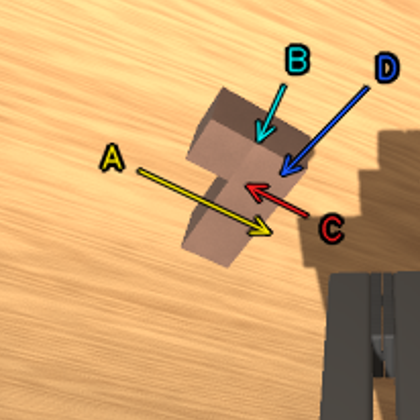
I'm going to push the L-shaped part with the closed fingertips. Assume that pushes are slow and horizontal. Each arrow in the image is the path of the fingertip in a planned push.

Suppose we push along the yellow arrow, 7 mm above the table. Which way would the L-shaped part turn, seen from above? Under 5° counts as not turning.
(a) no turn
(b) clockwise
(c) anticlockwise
c
